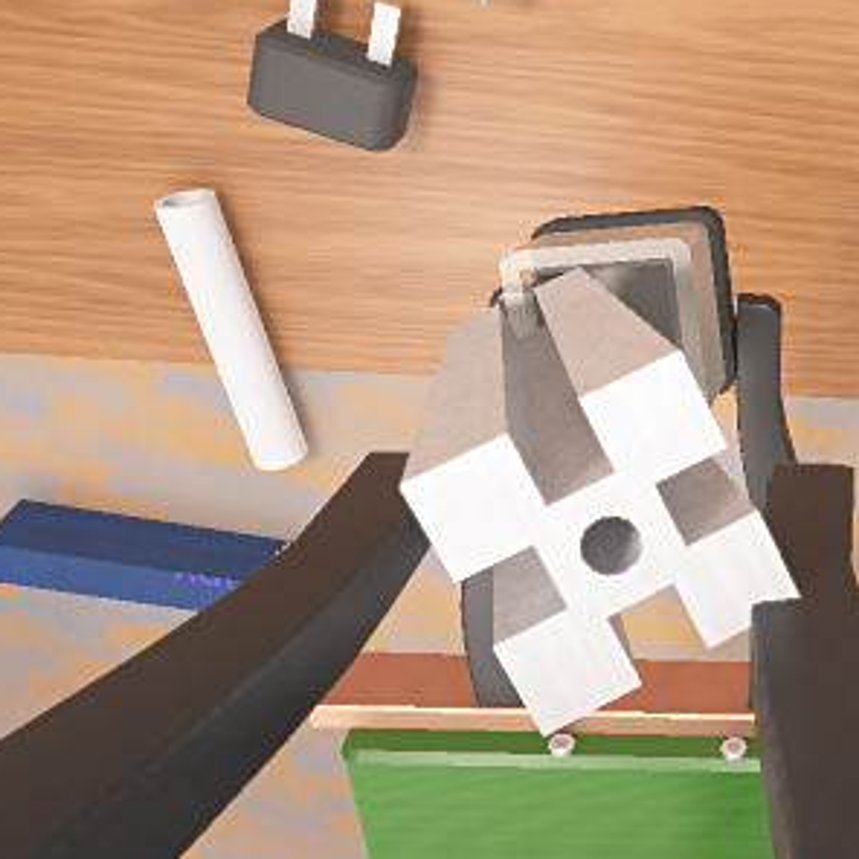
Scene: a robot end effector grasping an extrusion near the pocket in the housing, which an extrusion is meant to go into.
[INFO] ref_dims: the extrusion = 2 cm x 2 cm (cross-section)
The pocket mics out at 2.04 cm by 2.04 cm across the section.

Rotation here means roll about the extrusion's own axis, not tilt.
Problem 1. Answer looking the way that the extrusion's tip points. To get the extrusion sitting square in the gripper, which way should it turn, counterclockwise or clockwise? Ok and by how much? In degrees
clockwise, 25.9 degrees
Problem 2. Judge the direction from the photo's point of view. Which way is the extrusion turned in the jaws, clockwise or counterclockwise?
counterclockwise
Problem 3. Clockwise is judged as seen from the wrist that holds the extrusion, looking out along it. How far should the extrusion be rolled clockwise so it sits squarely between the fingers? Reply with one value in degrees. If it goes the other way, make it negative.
25.9
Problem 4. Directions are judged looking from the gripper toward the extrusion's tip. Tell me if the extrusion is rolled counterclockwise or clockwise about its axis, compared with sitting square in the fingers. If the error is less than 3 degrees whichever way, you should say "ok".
counterclockwise
